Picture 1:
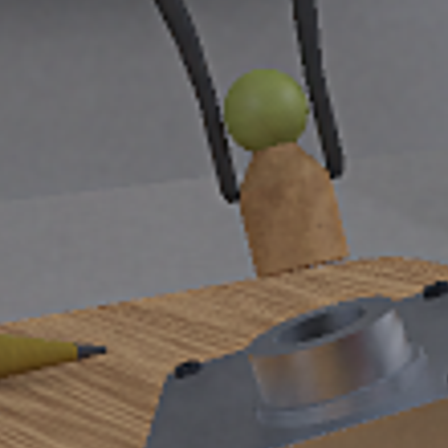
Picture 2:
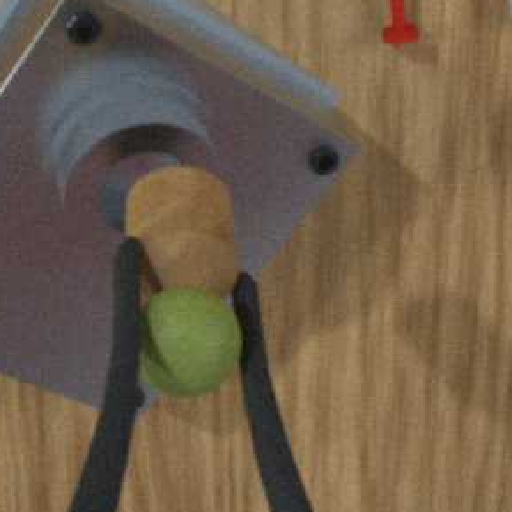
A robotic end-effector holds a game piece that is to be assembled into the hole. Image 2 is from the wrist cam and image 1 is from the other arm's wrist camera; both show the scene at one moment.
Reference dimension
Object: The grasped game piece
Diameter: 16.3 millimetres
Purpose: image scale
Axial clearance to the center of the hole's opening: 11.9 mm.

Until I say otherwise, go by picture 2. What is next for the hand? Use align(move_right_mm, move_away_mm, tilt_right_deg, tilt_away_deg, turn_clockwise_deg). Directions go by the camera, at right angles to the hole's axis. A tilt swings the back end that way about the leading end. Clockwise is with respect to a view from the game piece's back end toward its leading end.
align(-4.3, 4.6, 12, -4, 0)
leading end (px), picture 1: [303, 268]
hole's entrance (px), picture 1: [320, 325]
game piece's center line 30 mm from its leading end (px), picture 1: [262, 97]
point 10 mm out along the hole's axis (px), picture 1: [302, 272]
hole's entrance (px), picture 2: [145, 194]
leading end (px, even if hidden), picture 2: [178, 204]
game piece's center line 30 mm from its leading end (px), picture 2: [187, 355]
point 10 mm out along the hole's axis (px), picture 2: [157, 229]
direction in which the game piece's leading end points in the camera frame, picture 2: [-0.05, -0.58, 0.81]
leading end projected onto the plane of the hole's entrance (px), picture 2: [162, 164]
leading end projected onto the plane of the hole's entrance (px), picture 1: [325, 332]
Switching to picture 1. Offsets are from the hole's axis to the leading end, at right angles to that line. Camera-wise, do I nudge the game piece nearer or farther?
farther
